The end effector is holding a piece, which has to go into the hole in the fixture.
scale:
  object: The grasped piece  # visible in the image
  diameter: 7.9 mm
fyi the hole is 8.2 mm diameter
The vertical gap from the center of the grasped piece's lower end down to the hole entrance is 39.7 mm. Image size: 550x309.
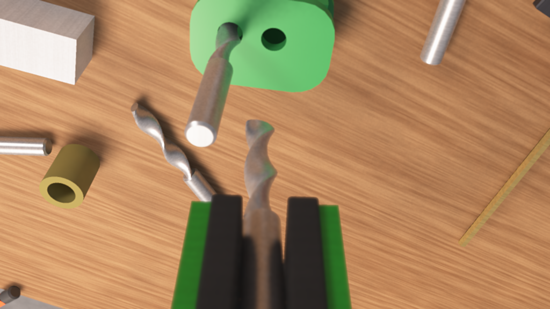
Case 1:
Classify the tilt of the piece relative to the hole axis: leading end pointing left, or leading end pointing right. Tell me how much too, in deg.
left, 4.8 degrees

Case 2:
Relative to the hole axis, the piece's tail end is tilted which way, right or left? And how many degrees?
right, 4.8 degrees

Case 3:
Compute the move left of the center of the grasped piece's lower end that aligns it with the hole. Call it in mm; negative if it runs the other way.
-0.1

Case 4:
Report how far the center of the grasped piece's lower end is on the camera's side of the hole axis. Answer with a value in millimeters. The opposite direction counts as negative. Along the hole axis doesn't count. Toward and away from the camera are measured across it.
-5.2

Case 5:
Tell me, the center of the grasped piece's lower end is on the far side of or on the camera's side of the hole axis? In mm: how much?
far side, 5.2 mm

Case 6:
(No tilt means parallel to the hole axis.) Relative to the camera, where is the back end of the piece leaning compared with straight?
Toward the camera

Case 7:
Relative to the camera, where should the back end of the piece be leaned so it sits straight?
Away from the camera
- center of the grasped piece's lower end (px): (260,126)
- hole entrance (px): (273,39)
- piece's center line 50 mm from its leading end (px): (262,257)
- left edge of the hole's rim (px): (261,37)
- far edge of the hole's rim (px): (271,50)
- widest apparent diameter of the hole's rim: 26 px
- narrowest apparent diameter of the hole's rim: 23 px
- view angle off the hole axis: 27.6 degrees
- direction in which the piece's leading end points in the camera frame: [-0.03, -0.54, 0.84]
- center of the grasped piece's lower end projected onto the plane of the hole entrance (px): (271,53)
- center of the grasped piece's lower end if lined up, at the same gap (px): (262,110)
